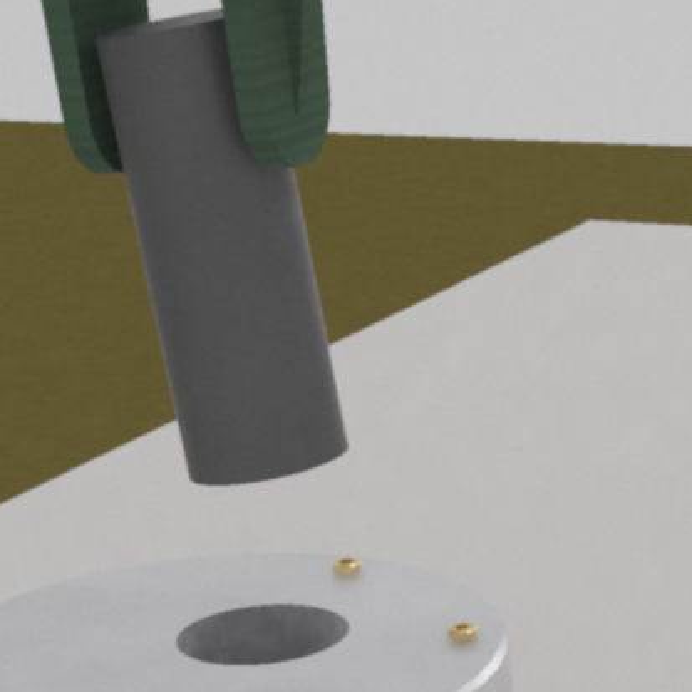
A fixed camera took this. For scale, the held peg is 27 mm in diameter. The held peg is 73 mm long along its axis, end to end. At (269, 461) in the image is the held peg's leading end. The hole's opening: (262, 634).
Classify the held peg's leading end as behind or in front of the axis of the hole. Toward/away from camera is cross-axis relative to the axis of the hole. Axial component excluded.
Behind

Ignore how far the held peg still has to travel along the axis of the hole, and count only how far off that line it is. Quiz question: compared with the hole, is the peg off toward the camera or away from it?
Away from it

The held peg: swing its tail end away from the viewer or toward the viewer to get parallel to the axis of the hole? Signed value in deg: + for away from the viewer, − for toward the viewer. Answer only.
-4

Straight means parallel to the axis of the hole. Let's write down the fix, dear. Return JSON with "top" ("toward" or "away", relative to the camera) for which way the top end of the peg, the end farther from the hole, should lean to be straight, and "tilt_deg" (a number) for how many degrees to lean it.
{"top": "toward", "tilt_deg": 4}

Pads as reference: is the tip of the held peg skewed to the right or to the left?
Right

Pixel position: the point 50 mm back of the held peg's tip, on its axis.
(208, 165)

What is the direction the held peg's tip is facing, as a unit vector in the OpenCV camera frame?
[0.18, 0.95, 0.26]

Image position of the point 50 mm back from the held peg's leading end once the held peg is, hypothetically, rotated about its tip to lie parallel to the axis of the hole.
(241, 164)

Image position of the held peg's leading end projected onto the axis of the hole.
(247, 475)

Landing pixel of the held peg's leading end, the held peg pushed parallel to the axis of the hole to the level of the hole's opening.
(283, 619)
